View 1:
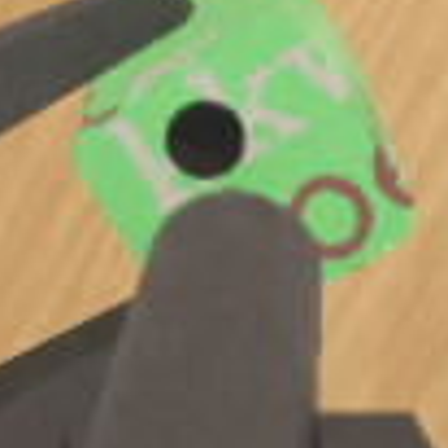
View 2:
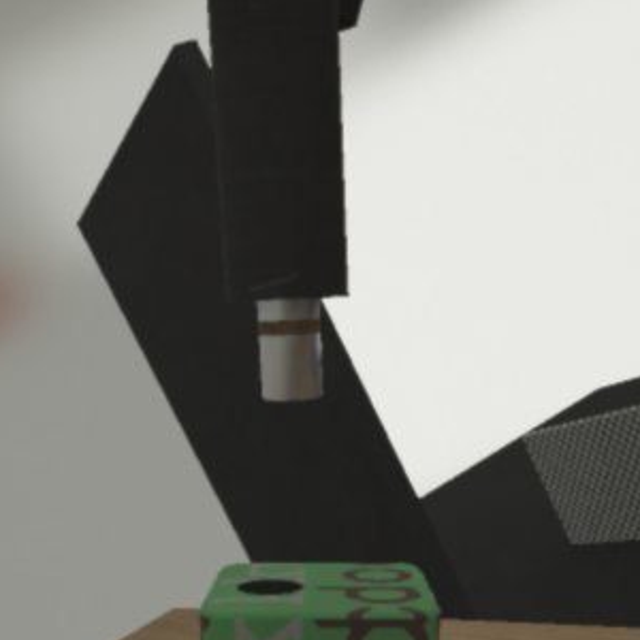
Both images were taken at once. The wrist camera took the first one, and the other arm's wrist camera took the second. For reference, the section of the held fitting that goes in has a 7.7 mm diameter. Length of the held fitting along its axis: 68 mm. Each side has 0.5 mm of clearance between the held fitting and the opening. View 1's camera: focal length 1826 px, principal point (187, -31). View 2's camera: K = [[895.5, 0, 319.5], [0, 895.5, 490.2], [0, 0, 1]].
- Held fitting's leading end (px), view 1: (241, 229)
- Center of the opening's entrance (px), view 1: (205, 140)
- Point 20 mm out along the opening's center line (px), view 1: (207, 198)
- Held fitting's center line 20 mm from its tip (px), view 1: (228, 308)
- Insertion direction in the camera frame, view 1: [0.00, -0.19, 0.98]
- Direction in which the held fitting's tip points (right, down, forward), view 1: [0.09, -0.19, 0.98]
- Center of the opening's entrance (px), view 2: (270, 586)
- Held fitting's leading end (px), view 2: (292, 397)
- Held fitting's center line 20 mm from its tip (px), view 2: (284, 236)
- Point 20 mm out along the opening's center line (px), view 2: (269, 433)
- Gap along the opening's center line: 24.5 mm
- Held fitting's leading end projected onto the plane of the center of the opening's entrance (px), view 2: (293, 583)
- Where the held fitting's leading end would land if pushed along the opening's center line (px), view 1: (235, 153)
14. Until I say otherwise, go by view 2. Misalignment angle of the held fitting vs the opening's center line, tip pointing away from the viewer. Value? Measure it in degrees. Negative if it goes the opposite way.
3.9
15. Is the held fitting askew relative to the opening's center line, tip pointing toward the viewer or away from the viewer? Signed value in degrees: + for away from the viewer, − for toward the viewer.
3.9
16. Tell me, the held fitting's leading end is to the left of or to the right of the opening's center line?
Right
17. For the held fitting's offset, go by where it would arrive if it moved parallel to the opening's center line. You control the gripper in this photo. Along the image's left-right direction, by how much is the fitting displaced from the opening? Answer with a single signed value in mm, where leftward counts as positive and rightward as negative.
-3.1 mm
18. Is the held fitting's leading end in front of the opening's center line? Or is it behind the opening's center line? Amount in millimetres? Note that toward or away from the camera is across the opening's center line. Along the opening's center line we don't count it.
1.8 mm behind
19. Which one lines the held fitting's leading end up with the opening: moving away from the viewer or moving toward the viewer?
Toward
